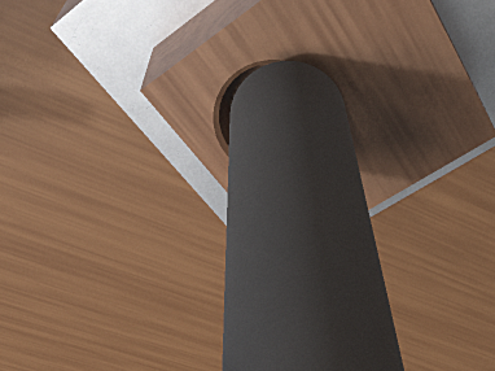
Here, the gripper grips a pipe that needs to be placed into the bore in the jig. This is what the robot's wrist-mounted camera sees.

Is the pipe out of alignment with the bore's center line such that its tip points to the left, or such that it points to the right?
left

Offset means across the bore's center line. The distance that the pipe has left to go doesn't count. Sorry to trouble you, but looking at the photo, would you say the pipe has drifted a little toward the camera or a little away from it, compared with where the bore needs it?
toward
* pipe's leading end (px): (288, 119)
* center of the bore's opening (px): (275, 122)
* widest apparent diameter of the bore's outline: 113 px
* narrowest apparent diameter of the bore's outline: 107 px
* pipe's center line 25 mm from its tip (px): (292, 167)
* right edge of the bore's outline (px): (331, 122)
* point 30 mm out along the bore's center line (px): (275, 178)
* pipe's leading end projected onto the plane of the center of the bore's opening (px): (287, 107)
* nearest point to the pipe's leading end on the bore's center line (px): (275, 135)
